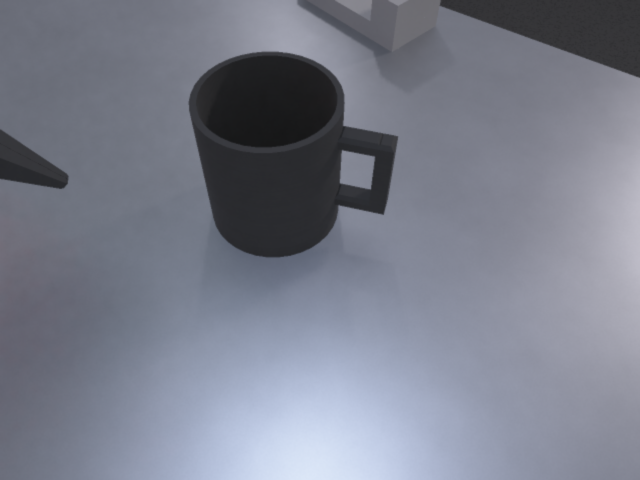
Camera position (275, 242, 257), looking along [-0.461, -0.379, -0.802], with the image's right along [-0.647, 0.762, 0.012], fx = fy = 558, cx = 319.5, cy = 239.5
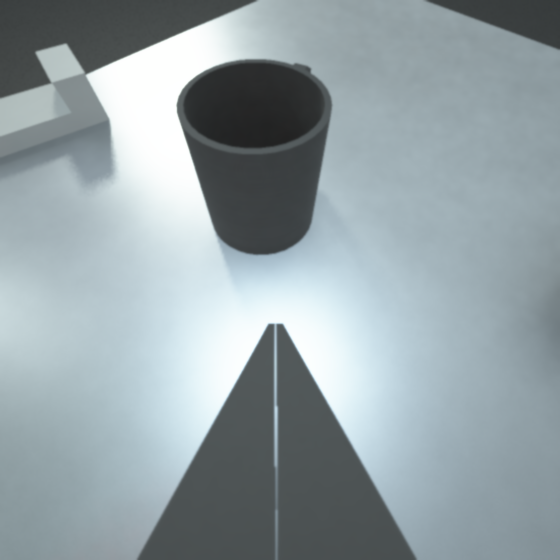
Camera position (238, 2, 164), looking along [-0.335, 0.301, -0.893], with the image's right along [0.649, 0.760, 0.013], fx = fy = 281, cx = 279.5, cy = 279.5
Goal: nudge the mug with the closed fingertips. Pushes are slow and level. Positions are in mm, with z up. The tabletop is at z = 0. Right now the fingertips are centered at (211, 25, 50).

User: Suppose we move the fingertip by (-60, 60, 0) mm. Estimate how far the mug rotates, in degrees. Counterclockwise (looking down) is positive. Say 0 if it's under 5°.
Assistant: 8
